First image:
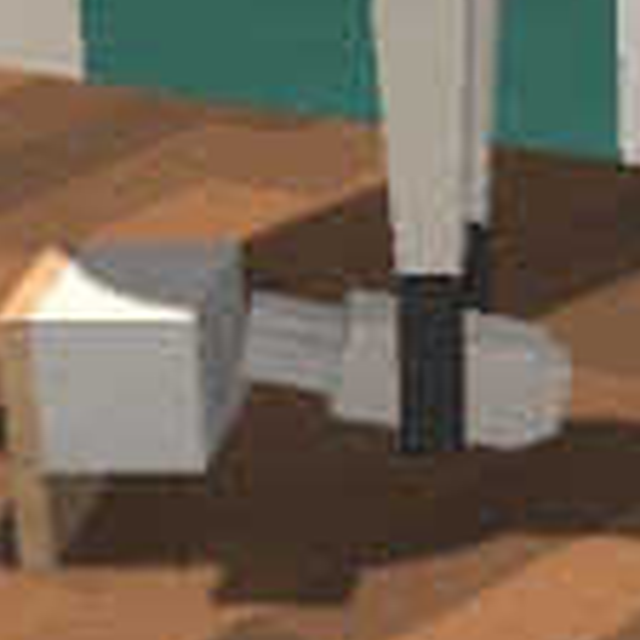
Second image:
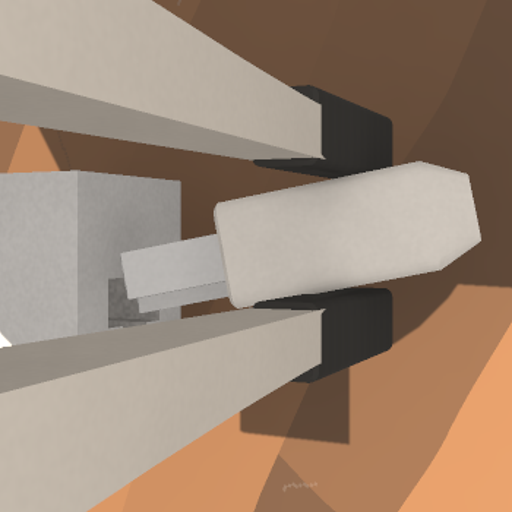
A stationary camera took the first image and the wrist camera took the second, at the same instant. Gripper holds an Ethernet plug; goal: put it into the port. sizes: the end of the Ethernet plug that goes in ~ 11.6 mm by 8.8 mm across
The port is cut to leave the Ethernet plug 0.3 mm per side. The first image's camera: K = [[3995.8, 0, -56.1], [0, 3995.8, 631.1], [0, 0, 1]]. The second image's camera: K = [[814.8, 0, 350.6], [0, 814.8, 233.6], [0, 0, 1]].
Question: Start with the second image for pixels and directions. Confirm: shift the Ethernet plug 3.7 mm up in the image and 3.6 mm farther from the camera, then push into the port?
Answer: Not yet. That move goes the wrong way. Swing the Ethernet plug's tail end 12 deg down in the image and 15 deg closer to the camera, pivoting on its leading end. Shift the Ethernet plug 3.7 mm down in the image and 3.6 mm farther from the camera. Then slide it straight in.
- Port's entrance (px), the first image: (219, 362)
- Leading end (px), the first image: (243, 333)
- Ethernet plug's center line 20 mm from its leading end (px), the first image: (371, 357)
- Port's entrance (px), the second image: (134, 300)
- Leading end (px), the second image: (138, 275)
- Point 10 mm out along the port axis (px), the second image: (190, 302)
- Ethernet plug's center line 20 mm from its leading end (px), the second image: (269, 249)
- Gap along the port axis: 3.2 mm
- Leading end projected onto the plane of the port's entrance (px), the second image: (121, 275)
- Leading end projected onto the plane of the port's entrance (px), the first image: (222, 333)

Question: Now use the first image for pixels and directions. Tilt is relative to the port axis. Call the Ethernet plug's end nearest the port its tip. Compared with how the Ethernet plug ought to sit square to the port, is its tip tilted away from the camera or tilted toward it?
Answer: Toward it

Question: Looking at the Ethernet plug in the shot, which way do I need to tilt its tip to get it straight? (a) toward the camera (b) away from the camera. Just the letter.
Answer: b
